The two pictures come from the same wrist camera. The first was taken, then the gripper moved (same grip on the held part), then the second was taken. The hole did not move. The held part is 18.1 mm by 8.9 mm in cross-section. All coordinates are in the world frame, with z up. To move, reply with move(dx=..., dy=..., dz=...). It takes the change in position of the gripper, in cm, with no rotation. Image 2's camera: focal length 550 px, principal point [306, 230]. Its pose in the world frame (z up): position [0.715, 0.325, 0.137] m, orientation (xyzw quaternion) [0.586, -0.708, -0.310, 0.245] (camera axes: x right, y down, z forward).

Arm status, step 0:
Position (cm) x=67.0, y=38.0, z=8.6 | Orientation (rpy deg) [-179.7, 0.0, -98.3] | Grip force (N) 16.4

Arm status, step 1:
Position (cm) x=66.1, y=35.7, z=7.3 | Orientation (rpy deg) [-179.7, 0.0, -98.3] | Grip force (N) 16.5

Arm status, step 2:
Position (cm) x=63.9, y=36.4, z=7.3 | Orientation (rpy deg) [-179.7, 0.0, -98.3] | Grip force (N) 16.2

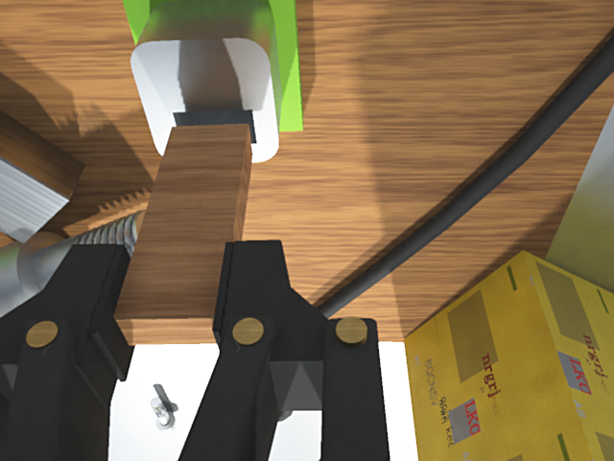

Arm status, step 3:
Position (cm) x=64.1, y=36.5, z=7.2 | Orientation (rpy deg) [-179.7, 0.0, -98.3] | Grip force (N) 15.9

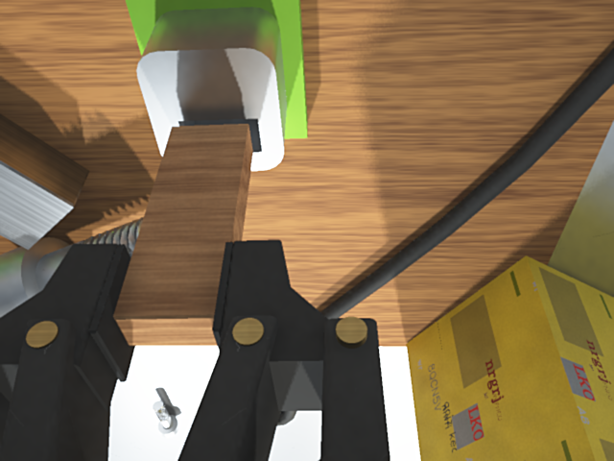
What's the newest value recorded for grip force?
15.9 N
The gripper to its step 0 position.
move(dx=2.9, dy=1.5, dz=1.4)
